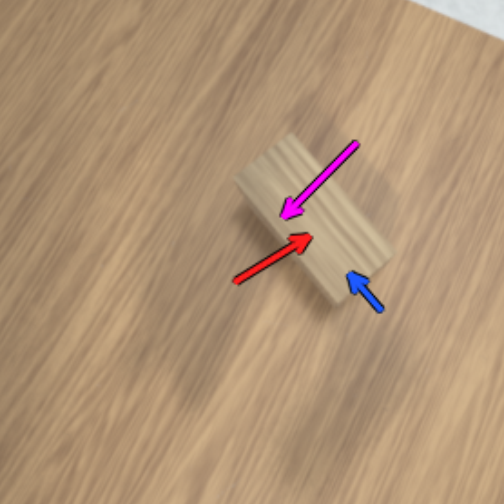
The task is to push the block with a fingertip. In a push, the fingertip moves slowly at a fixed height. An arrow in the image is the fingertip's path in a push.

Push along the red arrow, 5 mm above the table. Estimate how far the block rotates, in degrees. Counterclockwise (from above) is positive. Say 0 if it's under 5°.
0
